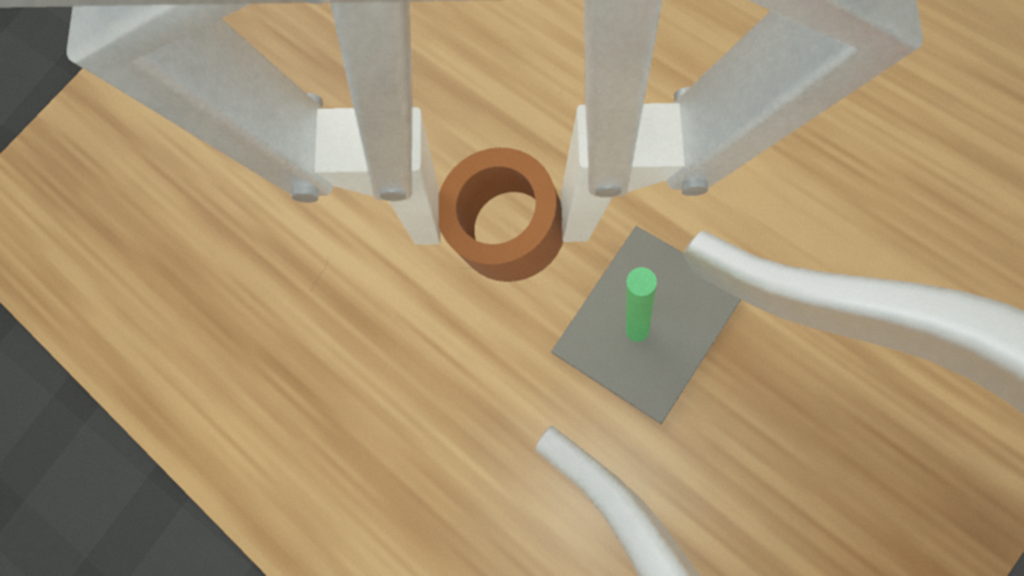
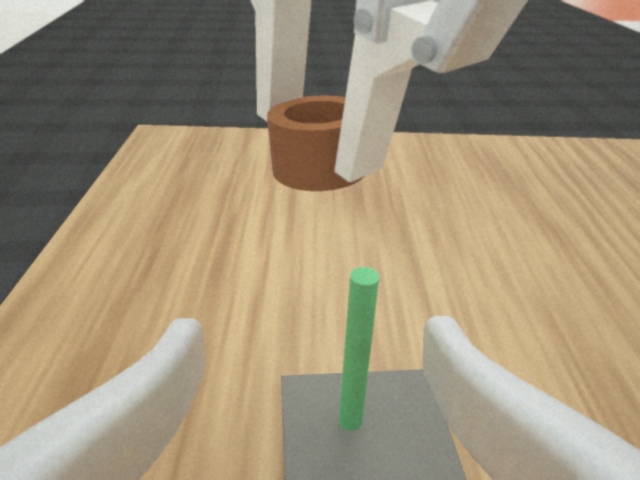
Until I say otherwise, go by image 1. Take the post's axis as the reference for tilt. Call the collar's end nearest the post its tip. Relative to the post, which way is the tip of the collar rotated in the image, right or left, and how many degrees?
Right, 4 degrees
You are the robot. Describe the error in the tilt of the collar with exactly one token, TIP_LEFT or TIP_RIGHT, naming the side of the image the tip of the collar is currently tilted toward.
TIP_RIGHT
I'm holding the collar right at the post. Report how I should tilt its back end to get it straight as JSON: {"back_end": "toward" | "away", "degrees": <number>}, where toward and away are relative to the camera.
{"back_end": "away", "degrees": 2}
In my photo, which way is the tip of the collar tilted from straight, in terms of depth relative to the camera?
Away from the camera
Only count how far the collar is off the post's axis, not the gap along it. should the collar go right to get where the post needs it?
yes
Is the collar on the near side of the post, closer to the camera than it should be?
No
